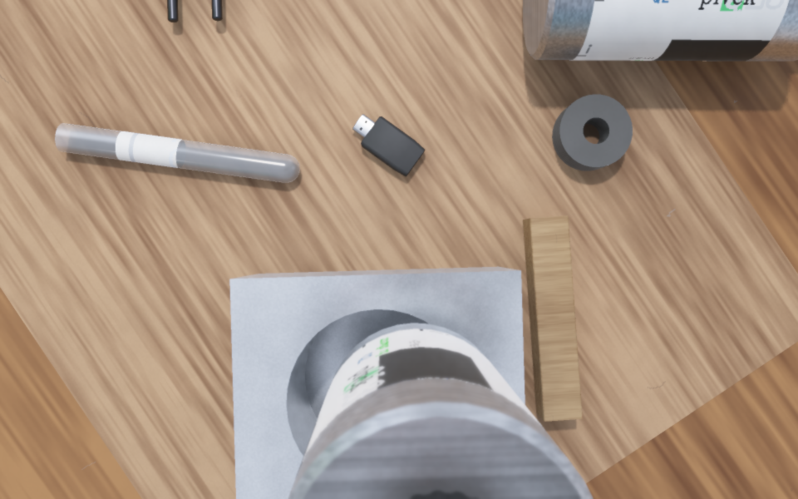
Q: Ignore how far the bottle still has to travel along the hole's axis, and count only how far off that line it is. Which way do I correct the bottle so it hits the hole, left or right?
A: left

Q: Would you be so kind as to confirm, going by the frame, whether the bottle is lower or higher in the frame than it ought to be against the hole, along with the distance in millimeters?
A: Higher, 1.9 mm

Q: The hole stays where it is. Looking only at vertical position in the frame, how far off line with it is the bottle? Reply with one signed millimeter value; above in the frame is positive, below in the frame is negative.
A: +1.9 mm
